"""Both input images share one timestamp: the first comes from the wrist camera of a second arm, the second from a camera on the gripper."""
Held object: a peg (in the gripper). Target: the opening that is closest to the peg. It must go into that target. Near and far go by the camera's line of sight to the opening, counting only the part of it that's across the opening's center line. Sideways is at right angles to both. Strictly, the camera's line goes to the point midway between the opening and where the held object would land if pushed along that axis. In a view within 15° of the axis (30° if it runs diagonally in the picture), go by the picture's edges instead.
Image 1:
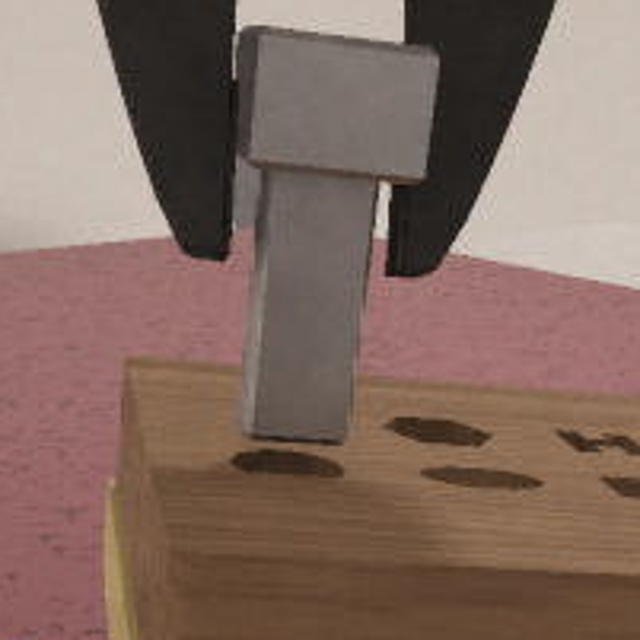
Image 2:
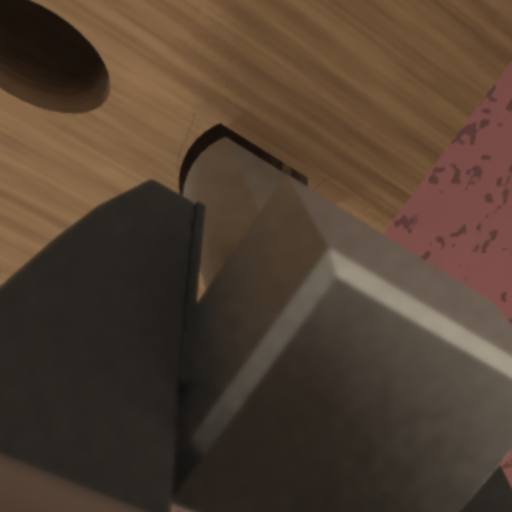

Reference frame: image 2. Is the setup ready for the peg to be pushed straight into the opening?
Yes. It's lined up and straight, so slide it straight in.
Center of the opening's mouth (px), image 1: (288, 465)
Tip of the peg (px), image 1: (292, 436)
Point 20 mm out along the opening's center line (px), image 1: (305, 311)
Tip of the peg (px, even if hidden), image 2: (249, 193)
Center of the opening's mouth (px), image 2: (244, 182)
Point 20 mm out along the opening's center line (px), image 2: (275, 252)
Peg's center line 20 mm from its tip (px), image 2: (283, 269)
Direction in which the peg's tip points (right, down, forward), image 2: [-0.21, -0.47, 0.86]
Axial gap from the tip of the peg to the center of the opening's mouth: 3.9 mm
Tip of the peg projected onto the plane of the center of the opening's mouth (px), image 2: (243, 182)
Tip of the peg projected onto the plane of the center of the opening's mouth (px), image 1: (289, 465)
